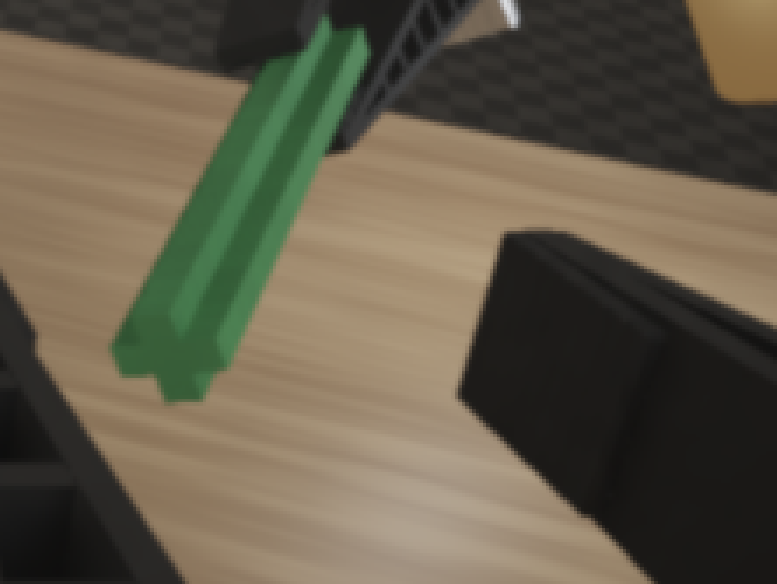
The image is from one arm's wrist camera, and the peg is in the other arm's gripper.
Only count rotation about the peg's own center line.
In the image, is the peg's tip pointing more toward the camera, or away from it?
toward

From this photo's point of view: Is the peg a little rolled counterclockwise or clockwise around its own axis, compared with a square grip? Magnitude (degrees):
5 degrees clockwise
